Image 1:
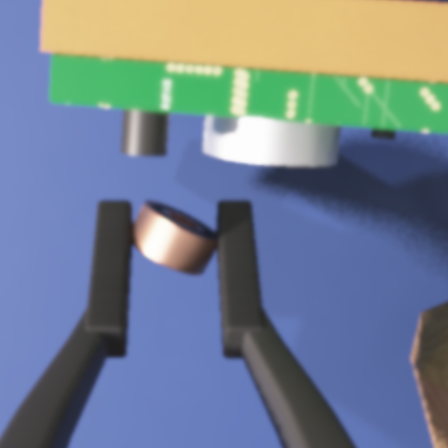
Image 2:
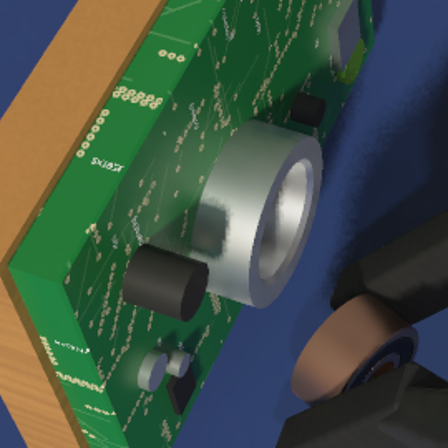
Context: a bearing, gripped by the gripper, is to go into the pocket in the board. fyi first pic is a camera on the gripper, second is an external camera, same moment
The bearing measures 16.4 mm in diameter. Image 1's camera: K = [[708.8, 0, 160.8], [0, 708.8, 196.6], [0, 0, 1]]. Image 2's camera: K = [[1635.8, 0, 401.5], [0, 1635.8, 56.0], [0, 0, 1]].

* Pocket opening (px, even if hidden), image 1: (269, 156)
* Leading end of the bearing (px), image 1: (183, 220)
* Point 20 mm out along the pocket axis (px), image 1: (258, 259)
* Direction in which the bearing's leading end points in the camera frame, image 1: [0.44, -0.88, -0.18]
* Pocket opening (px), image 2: (286, 222)
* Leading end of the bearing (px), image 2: (335, 345)
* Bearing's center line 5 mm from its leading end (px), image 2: (362, 368)
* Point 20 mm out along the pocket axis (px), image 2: (422, 265)
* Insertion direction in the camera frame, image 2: [-0.93, -0.26, 0.25]
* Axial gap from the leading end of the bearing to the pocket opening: 13.5 mm
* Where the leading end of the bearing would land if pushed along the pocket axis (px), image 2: (241, 313)
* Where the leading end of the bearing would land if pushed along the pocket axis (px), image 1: (188, 149)
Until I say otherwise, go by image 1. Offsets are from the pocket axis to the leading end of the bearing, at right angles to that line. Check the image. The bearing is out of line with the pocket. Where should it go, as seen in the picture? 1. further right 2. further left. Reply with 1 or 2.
1
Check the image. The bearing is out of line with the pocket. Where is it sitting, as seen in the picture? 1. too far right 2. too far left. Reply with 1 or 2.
2
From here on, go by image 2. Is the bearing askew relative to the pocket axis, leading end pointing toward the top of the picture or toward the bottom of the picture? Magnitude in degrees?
Up, 20°
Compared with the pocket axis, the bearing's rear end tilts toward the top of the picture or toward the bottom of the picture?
Down
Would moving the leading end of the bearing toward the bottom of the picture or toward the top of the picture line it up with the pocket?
Up
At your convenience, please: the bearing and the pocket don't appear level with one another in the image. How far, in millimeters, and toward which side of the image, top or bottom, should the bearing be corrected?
Toward the top, 13.5 mm
